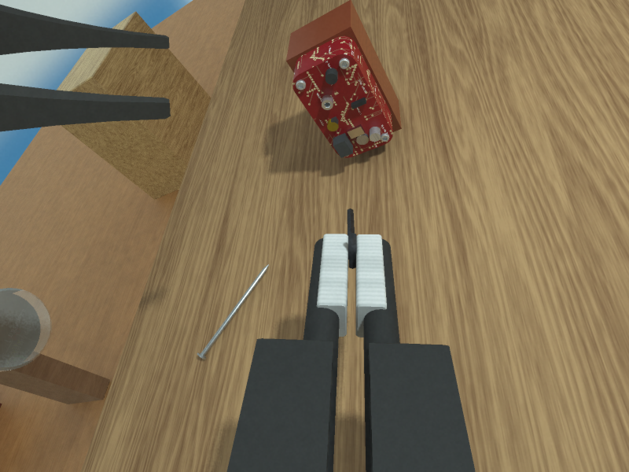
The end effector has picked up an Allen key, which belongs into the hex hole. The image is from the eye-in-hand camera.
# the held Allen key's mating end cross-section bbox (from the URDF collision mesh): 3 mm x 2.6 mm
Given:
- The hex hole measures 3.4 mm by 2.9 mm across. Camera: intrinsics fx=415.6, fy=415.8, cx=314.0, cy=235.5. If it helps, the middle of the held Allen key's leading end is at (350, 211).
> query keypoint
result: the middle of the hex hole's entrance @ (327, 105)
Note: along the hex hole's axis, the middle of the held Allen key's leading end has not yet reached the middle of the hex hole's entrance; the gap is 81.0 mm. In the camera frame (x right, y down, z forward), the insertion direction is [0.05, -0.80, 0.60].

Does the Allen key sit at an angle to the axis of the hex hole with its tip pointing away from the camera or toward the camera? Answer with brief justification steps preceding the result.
Tip at (350, 211)
30 mm back along its center line: (352, 257)
If it were straight, that would be at (350, 273)
The difference has a component of 13.6 px toward the camera
At about 1.54 px/mm, that's 13.6 / 1.54 = 8.8 mm
Its rear end leans asin(8.8 / 30) = 17° that way, so its tip points away from the camera
Answer: away
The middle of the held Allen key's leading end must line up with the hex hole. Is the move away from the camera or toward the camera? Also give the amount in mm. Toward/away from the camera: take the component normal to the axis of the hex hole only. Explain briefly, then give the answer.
Tip at (350, 211), hex hole at (327, 105)
Gap along the axis ≈ 81.0 mm
Pushed straight in, it lands at (350, 93)
Its miss has a component of 11.8 px toward the camera
Scale that way ≈ 1.63 px/mm
Offset = 11.8 / 1.63 = 7.2 mm
Answer: away, 7.2 mm
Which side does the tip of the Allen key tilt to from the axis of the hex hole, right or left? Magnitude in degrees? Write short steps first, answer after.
Tip at (350, 211)
30 mm back along its center line: (352, 257)
If it were straight, that would be at (350, 273)
The difference has a component of 0.9 px right
At about 2.81 px/mm, that's 0.9 / 2.81 = 0.3 mm
Its rear end leans asin(0.3 / 30) = 1° that way, so its tip points left
Answer: left, 1°
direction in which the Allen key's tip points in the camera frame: [0.05, -0.58, 0.81]
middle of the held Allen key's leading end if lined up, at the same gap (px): (320, 221)
